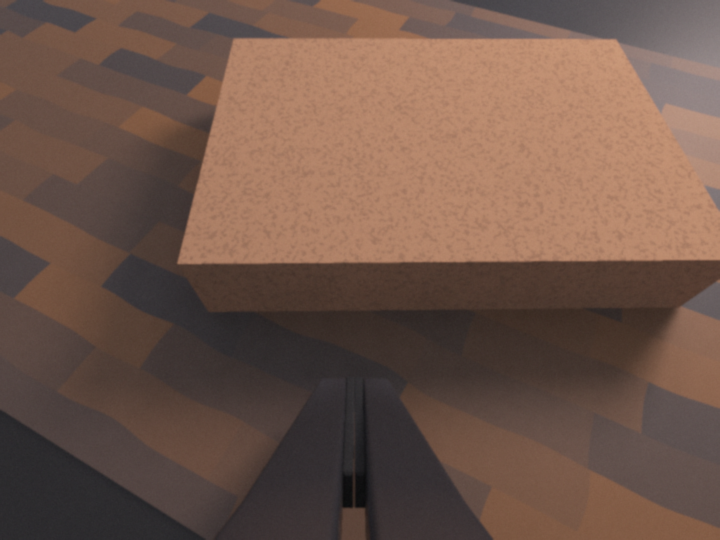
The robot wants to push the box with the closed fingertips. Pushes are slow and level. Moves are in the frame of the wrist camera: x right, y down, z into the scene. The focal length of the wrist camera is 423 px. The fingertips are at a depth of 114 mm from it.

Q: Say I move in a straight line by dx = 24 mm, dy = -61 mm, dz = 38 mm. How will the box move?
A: It slides along with almost no turn.

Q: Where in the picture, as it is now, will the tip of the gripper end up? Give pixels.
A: (422, 190)
